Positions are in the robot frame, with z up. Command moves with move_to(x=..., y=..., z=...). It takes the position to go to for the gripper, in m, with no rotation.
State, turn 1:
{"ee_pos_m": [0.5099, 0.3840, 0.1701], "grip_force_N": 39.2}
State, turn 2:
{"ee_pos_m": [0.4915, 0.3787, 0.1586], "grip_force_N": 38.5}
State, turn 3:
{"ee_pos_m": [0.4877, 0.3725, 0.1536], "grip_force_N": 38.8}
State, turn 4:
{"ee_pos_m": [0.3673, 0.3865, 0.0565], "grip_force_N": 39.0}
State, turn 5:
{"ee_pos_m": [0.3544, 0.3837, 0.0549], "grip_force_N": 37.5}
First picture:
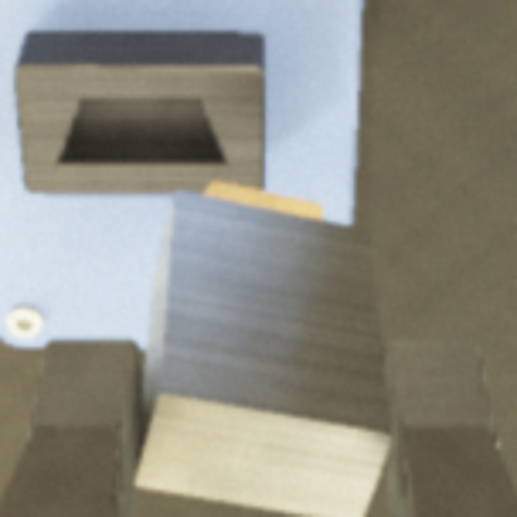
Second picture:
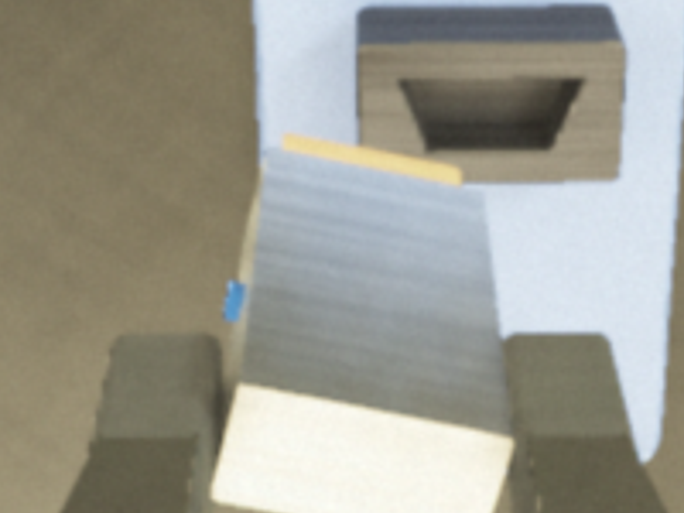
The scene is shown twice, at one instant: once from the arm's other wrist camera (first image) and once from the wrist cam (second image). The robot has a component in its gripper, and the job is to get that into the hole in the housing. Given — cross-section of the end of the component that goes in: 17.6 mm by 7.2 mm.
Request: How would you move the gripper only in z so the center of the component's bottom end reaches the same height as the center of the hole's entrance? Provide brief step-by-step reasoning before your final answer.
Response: Now at [0.3544, 0.3837, 0.0549]
Move by [0.0000, 0.0000, -0.0148]
x: 0.3544 + 0.0000 = 0.3544
y: 0.3837 + 0.0000 = 0.3837
z: 0.0549 - 0.0148 = 0.0401
Answer: move_to(x=0.3544, y=0.3837, z=0.0401)

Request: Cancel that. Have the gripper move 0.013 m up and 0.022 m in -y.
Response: move_to(x=0.3544, y=0.3617, z=0.0679)
